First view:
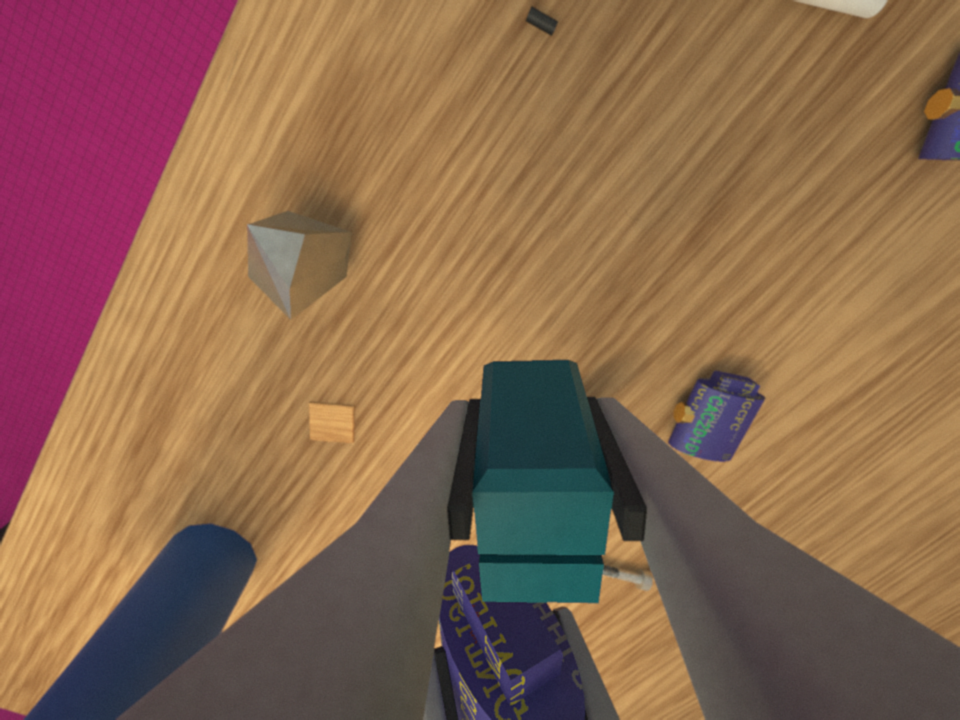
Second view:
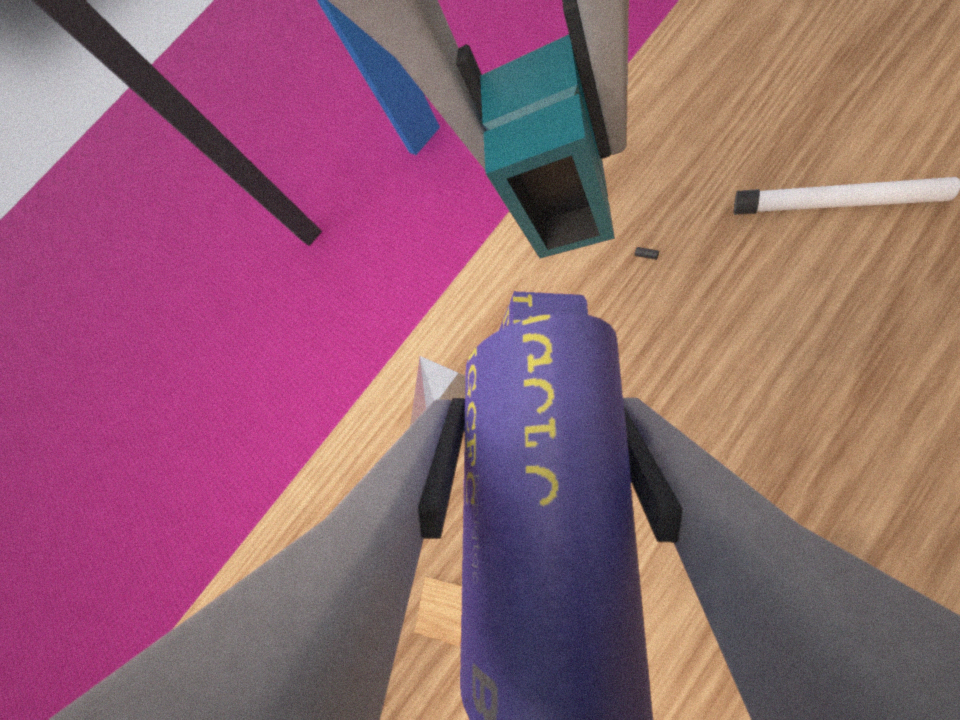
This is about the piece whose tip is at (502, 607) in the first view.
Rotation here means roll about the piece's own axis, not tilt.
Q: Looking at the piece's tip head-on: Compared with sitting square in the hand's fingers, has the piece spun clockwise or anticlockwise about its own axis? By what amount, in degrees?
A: 10° anticlockwise

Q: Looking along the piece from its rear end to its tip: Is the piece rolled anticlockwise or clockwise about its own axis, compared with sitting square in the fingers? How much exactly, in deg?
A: 10° clockwise

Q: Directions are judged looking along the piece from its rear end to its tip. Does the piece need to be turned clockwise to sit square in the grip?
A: no
